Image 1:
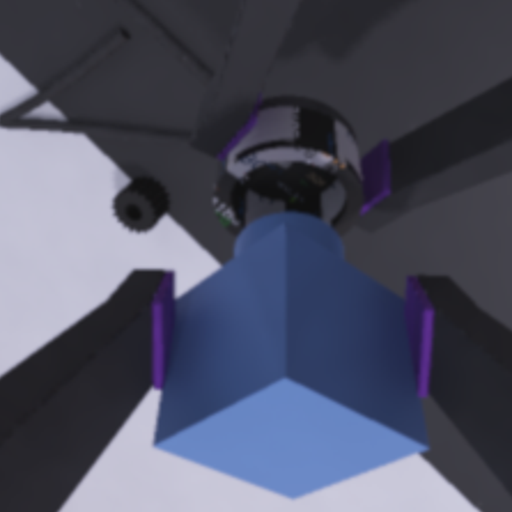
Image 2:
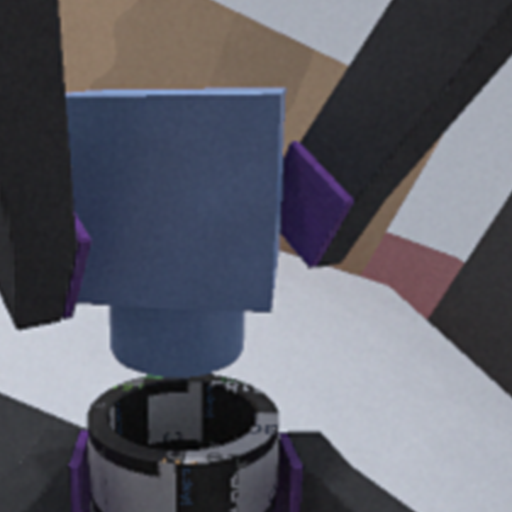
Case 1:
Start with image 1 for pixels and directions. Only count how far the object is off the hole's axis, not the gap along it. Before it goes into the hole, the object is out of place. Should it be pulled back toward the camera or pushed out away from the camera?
Pulled back
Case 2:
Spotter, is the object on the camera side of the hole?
No
